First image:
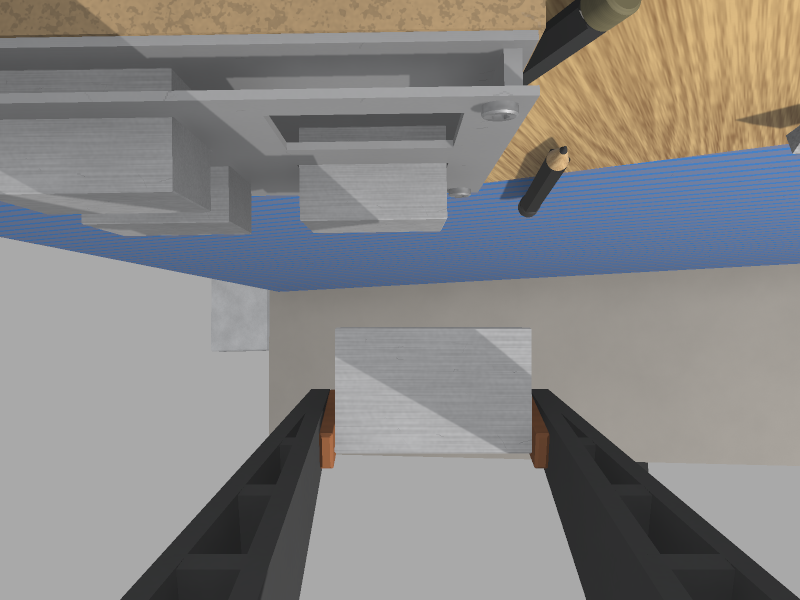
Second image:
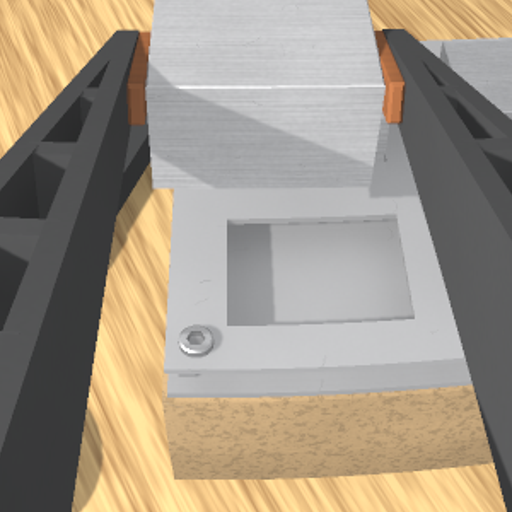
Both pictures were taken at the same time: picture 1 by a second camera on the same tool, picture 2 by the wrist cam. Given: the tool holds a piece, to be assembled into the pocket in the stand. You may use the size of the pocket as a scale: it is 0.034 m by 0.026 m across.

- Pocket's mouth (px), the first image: (367, 133)
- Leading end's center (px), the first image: (430, 327)
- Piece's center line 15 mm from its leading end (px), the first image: (430, 408)
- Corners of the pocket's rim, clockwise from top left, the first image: (263, 115), (464, 112), (453, 147), (286, 150)
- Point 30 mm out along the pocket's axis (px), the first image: (369, 294)
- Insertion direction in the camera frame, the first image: [-0.02, -1.00, 0.02]
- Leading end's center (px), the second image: (259, 132)
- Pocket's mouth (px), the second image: (317, 268)
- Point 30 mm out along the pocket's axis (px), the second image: (326, 159)
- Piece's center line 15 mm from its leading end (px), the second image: (262, 62)
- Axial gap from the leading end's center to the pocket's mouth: 36.3 mm
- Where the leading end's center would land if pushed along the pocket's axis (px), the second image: (257, 267)
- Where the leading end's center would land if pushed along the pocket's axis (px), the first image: (427, 132)
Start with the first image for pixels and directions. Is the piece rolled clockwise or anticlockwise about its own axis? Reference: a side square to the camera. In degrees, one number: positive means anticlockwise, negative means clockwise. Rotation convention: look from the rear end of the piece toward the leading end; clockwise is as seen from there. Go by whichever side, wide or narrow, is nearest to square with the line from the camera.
-2
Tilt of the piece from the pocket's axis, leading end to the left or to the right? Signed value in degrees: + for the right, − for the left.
1
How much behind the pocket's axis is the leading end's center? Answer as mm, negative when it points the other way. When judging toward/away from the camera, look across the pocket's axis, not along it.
0.4
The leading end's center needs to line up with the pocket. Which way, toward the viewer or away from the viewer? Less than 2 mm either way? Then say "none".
none
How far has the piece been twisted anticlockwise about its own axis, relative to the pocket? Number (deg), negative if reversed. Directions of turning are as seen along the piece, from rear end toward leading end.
0
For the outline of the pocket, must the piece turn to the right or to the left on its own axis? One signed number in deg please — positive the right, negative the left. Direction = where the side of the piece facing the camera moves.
0
